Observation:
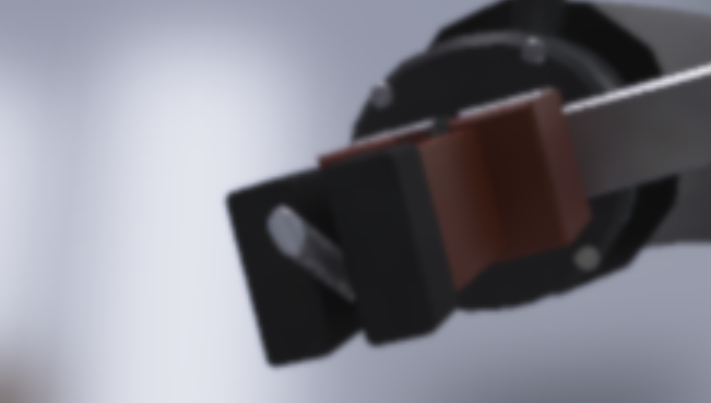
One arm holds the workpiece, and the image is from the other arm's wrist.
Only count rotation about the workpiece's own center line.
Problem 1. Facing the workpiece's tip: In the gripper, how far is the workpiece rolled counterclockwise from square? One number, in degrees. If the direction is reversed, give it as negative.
19.6
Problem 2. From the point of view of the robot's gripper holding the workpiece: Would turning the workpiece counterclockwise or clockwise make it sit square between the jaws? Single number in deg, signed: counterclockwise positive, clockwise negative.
19.6
